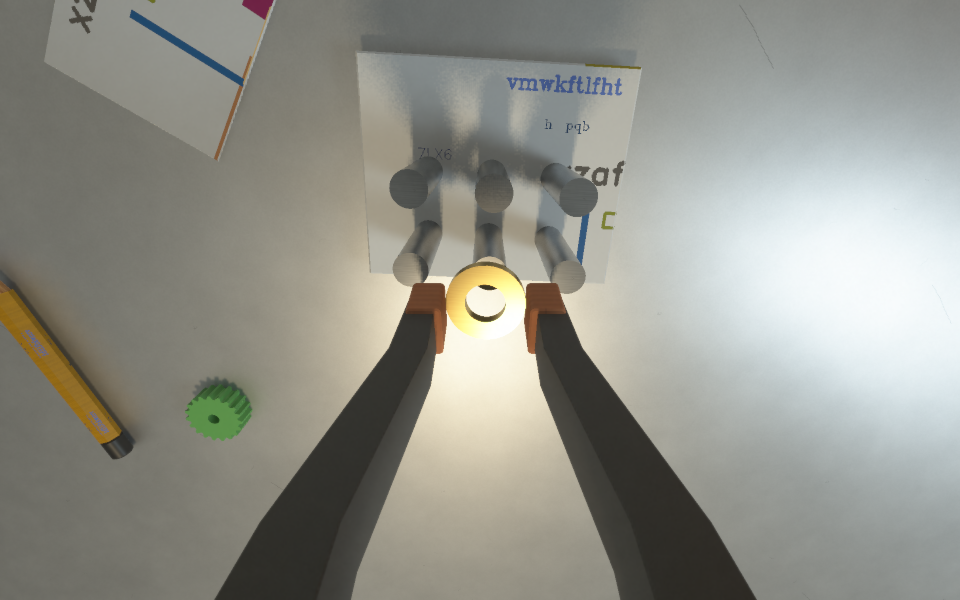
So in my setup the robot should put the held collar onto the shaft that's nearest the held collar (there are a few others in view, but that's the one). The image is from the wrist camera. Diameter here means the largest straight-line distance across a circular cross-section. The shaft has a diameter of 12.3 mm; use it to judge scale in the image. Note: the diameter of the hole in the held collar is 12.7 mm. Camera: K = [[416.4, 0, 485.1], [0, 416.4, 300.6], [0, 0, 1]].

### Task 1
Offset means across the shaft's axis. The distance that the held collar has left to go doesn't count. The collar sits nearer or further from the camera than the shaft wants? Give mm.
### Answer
Further, 4 mm.
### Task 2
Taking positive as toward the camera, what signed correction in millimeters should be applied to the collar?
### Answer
+4 mm
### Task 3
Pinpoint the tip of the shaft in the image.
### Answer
(489, 273)
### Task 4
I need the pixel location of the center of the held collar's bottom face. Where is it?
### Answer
(486, 298)
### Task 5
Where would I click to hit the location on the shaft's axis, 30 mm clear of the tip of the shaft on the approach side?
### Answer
(490, 310)
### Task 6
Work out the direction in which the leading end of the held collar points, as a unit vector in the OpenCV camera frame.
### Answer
[0.06, -0.40, 0.92]
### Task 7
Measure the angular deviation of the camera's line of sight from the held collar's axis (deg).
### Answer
23
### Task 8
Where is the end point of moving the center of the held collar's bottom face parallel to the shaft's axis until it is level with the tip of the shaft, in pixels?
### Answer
(486, 283)
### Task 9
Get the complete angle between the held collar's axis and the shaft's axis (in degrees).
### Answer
4
